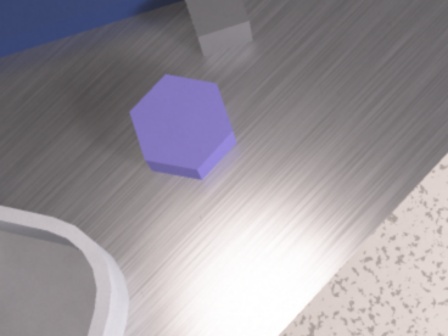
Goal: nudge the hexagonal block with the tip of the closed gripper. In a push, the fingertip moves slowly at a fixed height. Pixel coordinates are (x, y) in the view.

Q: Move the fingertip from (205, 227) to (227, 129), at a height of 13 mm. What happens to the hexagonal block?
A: It slides, and turns counterclockwise by about 35° (seen from above).
